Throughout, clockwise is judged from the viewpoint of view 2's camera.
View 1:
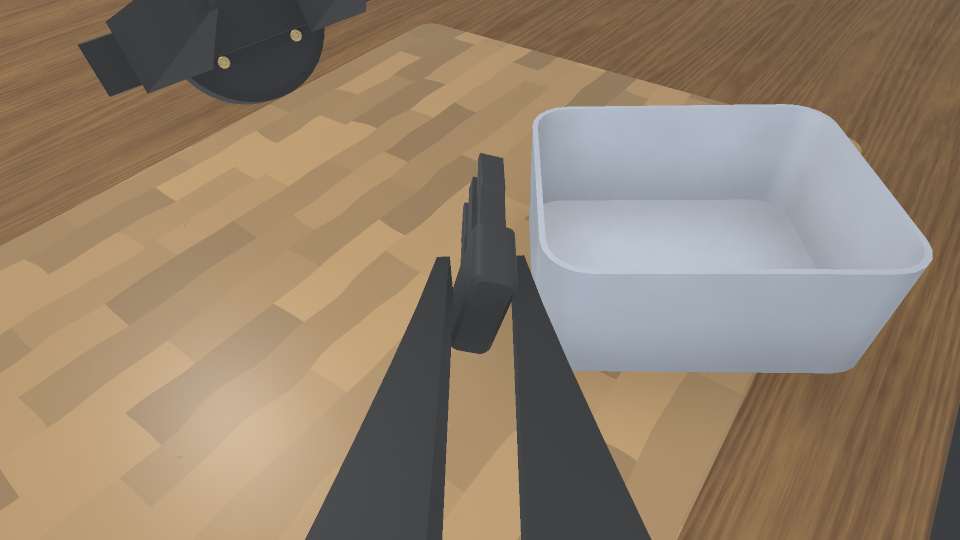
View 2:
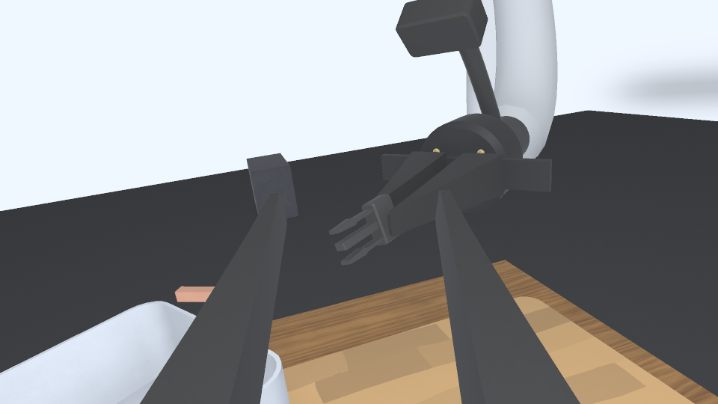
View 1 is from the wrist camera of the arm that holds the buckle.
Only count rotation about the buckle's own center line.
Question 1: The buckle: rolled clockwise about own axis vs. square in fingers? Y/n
No
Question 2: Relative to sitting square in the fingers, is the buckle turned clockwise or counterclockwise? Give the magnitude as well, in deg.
Counterclockwise, 17°
